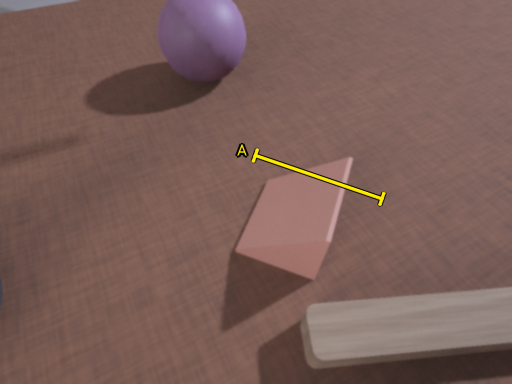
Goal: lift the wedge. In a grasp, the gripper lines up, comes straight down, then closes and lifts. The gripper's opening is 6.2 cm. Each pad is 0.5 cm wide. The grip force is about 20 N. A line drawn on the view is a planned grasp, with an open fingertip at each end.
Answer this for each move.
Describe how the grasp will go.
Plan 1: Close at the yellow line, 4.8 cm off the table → The fingers miss it, and close on air.
